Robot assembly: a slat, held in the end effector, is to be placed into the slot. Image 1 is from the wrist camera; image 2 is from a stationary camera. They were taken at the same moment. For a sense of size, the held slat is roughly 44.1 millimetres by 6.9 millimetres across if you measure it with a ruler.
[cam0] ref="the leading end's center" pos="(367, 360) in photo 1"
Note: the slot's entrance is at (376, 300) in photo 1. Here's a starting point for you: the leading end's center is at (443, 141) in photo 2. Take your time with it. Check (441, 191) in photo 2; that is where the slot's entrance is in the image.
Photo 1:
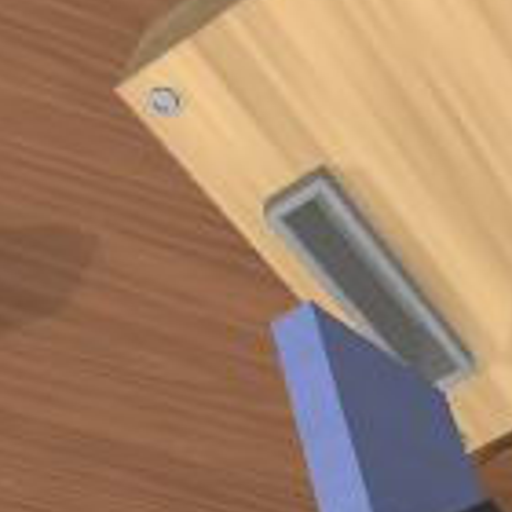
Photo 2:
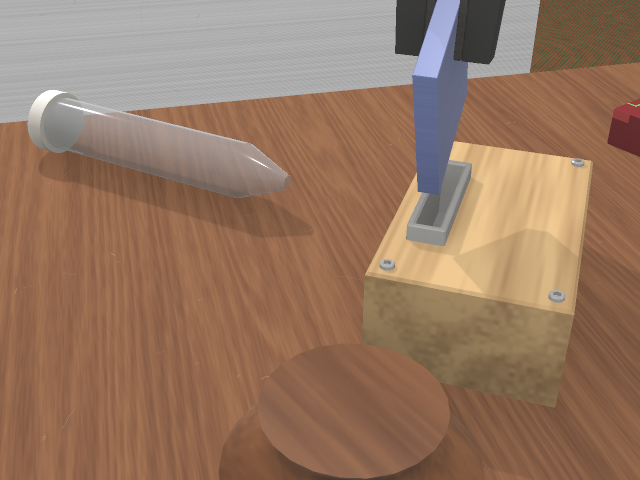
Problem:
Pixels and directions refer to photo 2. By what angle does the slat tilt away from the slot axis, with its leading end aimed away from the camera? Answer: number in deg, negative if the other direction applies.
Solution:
+25

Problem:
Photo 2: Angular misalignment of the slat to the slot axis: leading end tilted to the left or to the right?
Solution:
Right

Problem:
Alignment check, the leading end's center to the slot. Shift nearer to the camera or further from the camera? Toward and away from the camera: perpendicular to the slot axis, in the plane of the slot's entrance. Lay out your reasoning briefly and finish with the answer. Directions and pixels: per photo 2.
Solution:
Photo 2: leading end at (443, 141), slot at (441, 191)
Photo 1: leading end at (367, 360), slot at (376, 300)
Let g be the gap along the axis, d the offset away from photo 2's camera, and s the offset to the right in photo 2
s ≈ -1.1 mm
In photo 2 it looks 16.6 mm out along the axis: 0.88 g + 0.48 d = 16.6
In photo 1 it looks 9.5 mm out along the axis: 0.56 g - 0.63 d - 0.53 s = 9.5
Solving: g = 17.9 mm, d = 1.8 mm
Answer: Nearer
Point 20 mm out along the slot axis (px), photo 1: (380, 371)
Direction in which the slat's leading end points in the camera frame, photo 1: [-0.30, -0.79, 0.54]
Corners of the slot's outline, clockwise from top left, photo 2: (443, 161), (465, 164), (439, 226), (415, 222)
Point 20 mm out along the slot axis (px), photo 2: (446, 138)
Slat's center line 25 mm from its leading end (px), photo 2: (442, 88)
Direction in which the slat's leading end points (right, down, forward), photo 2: [0.13, 0.56, 0.82]
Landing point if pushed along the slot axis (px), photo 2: (438, 188)
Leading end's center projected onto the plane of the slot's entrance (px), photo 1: (364, 298)

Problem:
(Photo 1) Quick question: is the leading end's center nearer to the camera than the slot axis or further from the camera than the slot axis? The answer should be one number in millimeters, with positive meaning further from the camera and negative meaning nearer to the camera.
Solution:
-0.7

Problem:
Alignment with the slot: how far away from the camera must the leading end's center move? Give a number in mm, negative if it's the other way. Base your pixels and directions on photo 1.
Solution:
+0.7
